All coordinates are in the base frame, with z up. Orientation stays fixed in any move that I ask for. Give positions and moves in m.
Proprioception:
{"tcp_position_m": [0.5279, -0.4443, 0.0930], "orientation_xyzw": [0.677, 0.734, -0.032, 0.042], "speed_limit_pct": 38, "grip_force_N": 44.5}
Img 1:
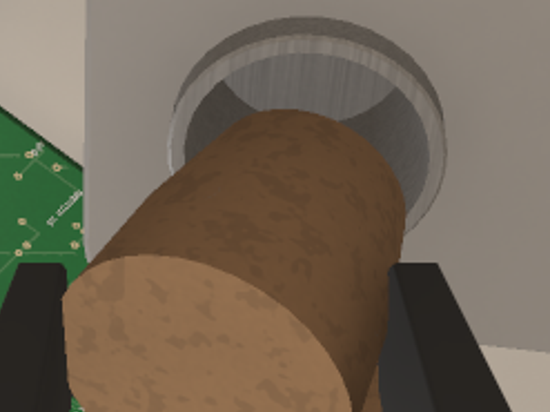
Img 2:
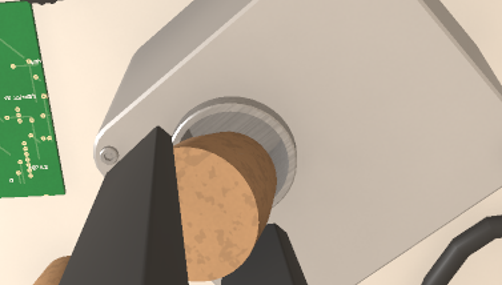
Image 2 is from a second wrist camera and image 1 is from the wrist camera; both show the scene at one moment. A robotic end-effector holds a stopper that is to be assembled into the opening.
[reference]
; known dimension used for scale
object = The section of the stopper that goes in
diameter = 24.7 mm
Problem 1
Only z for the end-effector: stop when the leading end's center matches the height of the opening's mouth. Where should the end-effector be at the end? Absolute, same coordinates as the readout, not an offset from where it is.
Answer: [0.5279, -0.4443, 0.0862]
